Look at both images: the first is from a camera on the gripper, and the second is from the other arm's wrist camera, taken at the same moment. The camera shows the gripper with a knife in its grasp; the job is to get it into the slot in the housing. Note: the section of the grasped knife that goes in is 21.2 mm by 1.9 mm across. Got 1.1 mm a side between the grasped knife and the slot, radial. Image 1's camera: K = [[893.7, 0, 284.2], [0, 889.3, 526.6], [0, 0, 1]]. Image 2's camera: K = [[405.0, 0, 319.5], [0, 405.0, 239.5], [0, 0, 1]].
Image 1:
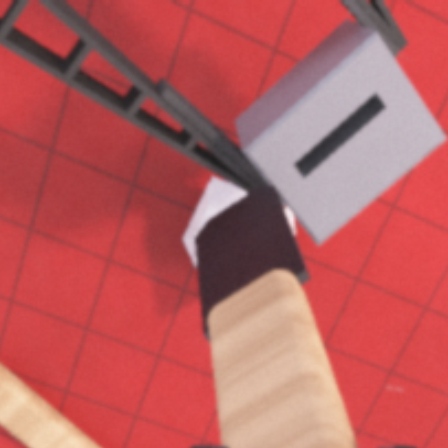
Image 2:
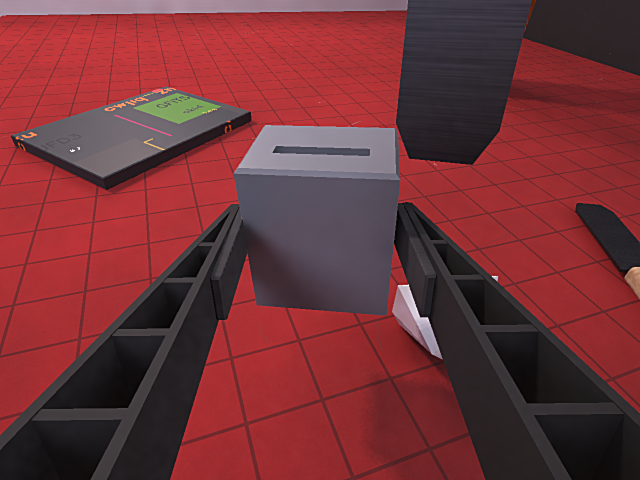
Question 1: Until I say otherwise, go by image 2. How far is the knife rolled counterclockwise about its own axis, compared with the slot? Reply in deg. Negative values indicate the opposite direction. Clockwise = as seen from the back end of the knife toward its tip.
-8

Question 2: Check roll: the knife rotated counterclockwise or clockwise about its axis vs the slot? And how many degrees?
8° clockwise

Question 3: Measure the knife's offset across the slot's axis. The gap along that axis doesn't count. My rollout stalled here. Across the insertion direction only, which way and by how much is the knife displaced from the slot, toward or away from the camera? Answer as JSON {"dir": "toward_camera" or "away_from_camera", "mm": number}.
{"dir": "toward_camera", "mm": 3.8}

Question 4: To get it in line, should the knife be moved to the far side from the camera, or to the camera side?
To the far side from the camera, 3.8 mm.

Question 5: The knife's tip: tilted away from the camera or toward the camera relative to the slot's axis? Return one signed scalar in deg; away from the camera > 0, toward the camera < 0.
-3

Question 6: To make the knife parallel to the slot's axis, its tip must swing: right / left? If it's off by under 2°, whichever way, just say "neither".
neither

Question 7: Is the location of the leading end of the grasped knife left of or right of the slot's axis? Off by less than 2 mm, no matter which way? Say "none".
Right
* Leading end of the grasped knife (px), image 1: (233, 204)
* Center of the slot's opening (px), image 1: (339, 136)
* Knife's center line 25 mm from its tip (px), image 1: (241, 240)
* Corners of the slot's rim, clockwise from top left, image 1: (292, 164), (376, 91), (386, 107), (303, 178)
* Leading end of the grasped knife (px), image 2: (440, 160)
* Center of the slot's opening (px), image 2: (321, 150)
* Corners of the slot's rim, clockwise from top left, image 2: (275, 146), (370, 148), (369, 156), (272, 152)
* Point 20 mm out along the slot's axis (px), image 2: (318, 62)
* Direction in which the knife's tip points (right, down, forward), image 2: [0.01, 0.83, 0.56]
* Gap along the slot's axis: 0.3 mm
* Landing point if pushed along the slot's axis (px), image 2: (440, 162)
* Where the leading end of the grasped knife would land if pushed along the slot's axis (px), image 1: (233, 204)

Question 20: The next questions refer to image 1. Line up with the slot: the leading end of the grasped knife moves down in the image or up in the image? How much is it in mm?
14.2 mm up

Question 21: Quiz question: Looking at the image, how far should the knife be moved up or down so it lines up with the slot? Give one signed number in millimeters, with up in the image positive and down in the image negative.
+14.2 mm

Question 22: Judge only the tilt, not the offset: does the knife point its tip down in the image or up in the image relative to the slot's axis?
Up

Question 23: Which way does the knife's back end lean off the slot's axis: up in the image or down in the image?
Down
